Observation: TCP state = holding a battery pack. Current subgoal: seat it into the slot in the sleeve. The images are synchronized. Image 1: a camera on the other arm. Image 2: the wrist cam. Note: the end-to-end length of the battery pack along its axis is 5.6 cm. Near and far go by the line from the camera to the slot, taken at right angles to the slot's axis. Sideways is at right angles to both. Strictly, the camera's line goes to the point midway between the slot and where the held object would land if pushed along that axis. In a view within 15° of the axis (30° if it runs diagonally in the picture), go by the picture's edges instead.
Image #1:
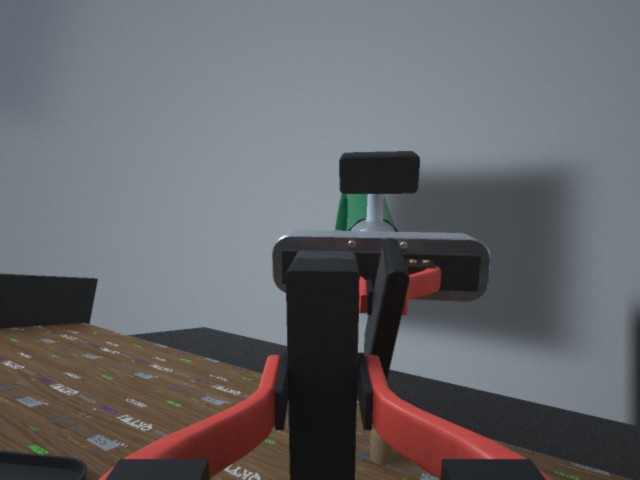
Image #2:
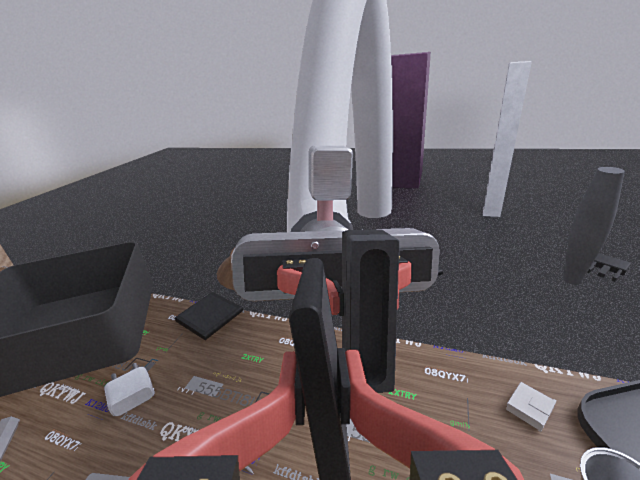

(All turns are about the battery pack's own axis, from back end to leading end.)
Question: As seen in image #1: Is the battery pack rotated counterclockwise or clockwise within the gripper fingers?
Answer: Clockwise

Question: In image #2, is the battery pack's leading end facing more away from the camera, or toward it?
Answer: Away

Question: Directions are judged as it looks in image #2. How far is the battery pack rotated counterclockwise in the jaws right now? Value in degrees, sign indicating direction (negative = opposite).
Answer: 9

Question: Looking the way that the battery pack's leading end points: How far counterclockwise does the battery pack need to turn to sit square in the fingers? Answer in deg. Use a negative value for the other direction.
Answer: -9
